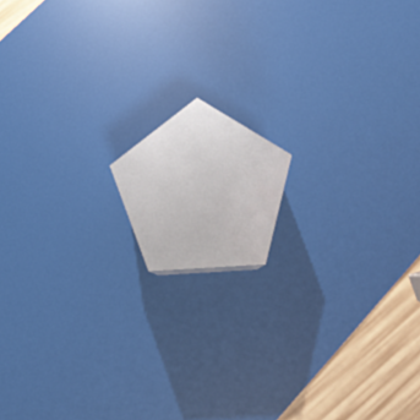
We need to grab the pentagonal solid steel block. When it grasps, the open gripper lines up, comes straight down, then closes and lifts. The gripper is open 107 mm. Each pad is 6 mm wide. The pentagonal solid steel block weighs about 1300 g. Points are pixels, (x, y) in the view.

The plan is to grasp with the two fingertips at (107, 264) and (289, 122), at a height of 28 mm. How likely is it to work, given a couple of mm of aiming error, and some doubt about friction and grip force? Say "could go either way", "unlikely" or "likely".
could go either way
